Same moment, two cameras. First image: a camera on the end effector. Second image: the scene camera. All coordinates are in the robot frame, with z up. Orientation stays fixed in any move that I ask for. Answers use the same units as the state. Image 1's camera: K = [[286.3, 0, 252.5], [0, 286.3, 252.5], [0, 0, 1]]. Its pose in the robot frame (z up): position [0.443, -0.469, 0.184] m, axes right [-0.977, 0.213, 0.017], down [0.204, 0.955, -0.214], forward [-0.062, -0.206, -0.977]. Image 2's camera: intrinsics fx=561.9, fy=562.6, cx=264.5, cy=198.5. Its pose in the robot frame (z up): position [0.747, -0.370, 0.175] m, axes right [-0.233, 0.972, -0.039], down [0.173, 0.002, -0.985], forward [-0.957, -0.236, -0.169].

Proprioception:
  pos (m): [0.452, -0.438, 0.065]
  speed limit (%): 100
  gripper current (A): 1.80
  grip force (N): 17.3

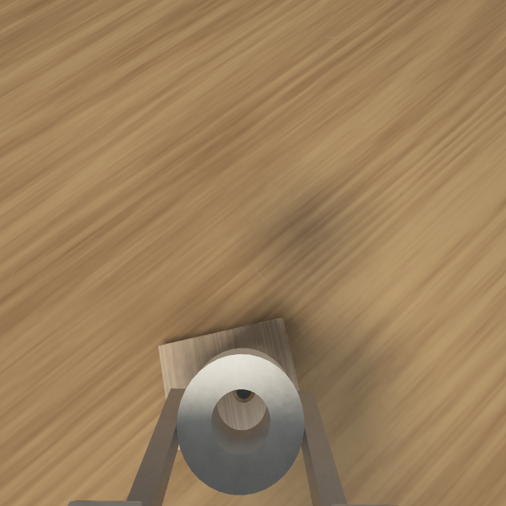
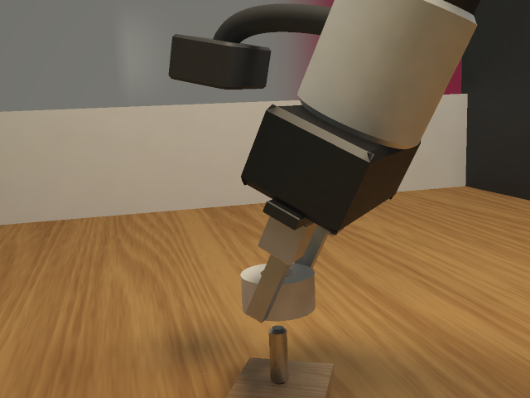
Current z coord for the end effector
0.065 m
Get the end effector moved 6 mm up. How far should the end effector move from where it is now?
[0.000, 0.000, 0.006]
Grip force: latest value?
17.3 N
